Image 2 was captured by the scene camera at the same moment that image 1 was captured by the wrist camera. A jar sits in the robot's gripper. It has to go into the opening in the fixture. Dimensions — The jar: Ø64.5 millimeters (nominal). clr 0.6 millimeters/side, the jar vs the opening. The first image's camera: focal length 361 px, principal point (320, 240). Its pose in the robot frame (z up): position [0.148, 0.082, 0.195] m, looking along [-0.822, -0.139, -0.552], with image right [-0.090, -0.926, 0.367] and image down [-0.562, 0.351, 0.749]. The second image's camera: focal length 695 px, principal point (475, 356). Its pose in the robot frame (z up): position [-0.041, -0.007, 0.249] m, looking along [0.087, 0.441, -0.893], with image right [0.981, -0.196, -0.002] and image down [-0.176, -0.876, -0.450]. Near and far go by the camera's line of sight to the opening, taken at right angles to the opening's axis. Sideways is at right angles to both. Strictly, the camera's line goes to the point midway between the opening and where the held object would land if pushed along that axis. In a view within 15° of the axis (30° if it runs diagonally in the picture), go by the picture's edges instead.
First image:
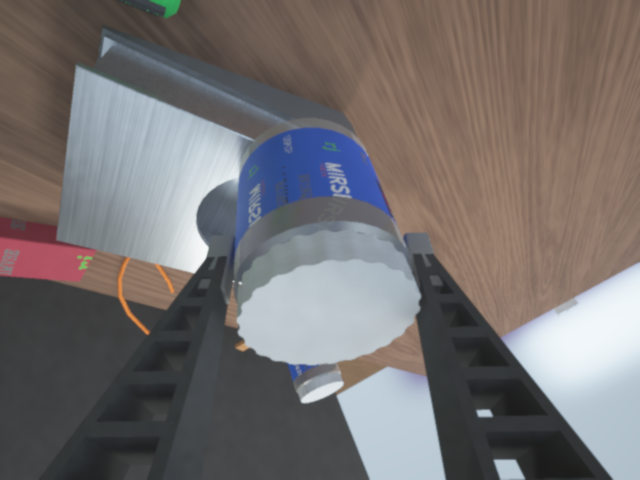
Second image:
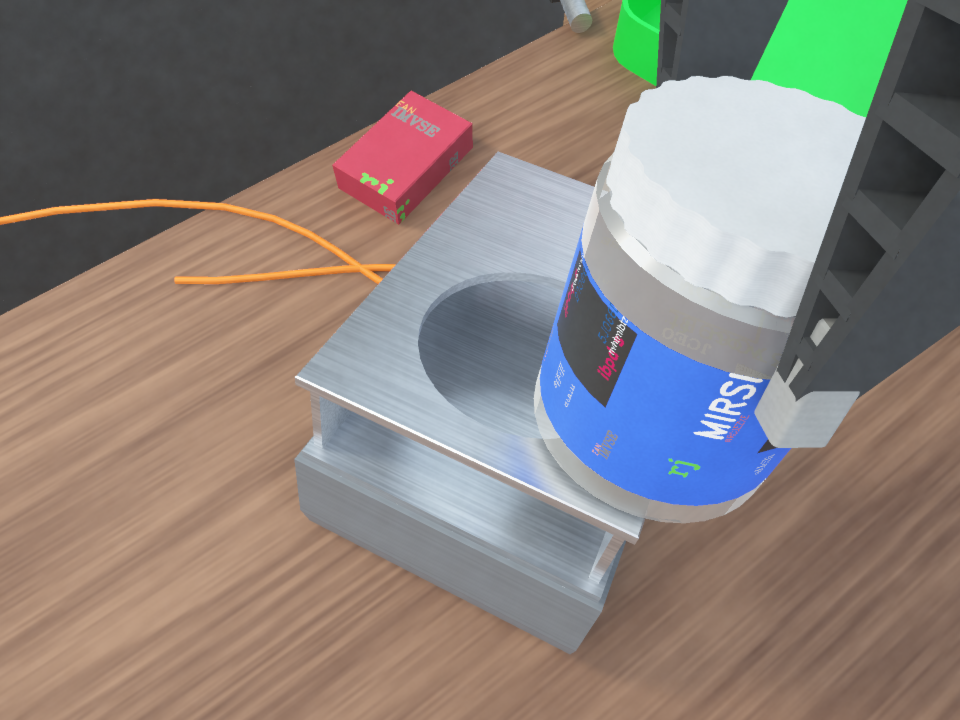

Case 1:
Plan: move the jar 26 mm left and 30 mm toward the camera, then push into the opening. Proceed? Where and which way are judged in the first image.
Not yet. That move goes the wrong way. Move the jar 26 mm left and 30 mm away from the camera. Then guide it straight in.

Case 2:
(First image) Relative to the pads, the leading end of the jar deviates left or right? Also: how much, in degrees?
Left, 7 degrees

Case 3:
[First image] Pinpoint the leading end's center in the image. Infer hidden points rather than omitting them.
(305, 177)

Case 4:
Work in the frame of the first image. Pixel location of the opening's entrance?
(258, 225)

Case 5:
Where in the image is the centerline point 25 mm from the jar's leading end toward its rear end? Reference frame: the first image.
(311, 210)

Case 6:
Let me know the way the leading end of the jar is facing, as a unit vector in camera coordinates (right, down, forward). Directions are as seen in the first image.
[-0.13, -0.70, 0.70]

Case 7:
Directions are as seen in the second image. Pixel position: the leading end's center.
(648, 419)

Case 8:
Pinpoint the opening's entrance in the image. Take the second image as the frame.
(529, 346)

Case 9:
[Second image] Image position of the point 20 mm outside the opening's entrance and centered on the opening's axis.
(543, 297)

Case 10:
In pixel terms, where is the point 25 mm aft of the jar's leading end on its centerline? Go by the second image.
(679, 360)

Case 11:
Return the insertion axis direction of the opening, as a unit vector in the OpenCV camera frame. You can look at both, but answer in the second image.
[-0.13, 0.66, 0.74]

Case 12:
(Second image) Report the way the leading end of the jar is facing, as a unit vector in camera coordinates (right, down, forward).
[-0.12, 0.66, 0.74]

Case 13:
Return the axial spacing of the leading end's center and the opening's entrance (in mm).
0 mm

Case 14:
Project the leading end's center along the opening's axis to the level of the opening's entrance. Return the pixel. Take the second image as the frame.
(647, 421)

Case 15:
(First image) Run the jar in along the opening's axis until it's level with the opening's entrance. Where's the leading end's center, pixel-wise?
(305, 177)
